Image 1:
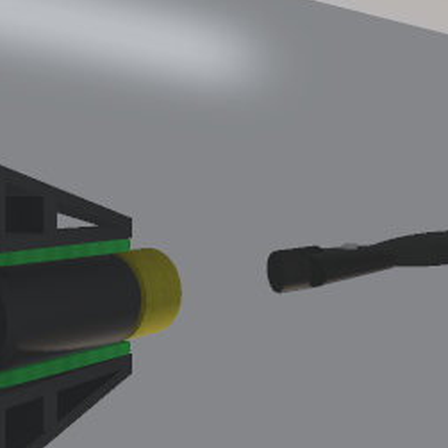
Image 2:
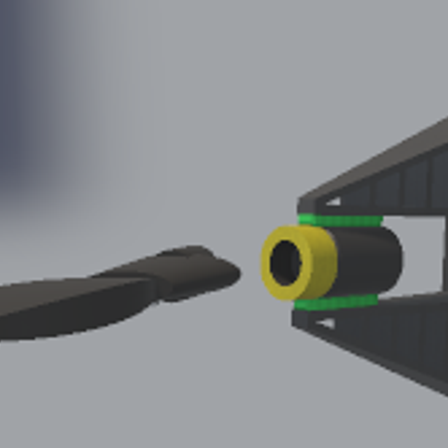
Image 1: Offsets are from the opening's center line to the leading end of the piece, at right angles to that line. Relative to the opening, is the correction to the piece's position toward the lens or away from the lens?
Away from the lens
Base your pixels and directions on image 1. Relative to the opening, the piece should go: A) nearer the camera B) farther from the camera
B
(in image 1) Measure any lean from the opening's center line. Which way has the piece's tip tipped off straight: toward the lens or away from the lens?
Away from the lens, by 26°.
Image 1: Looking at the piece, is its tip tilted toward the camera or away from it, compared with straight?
away
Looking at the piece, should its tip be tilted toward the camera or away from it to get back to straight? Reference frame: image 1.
toward
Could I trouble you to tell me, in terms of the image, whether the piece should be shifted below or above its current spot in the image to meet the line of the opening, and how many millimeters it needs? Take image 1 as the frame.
Above, 0.9 mm
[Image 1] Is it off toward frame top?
No
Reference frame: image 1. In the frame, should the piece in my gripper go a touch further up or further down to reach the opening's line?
up
